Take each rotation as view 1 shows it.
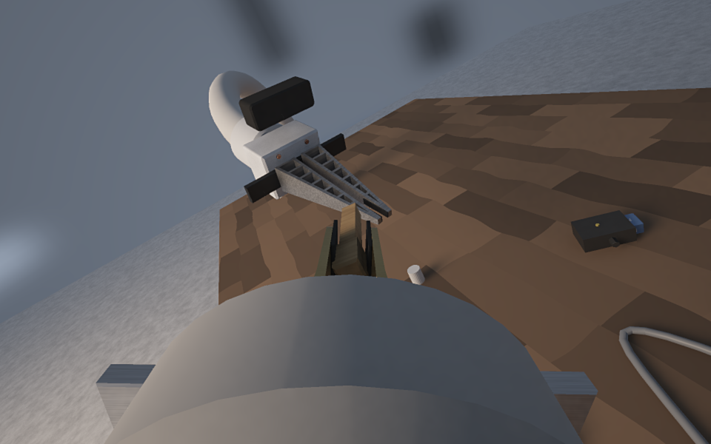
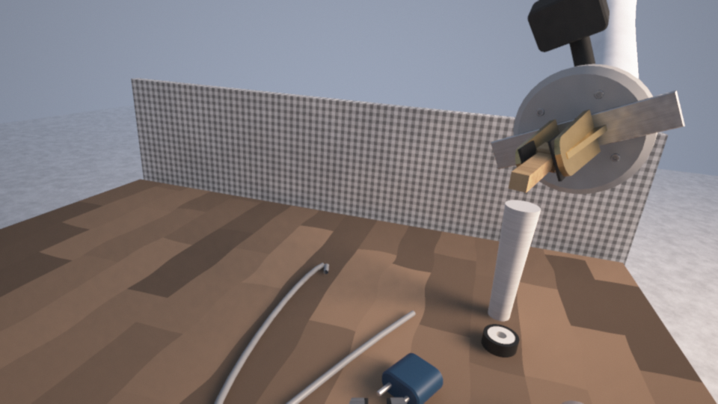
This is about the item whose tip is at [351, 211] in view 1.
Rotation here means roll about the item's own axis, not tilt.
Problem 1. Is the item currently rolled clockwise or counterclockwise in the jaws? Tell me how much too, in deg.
26 deg counterclockwise
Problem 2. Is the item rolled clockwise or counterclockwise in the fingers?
Counterclockwise
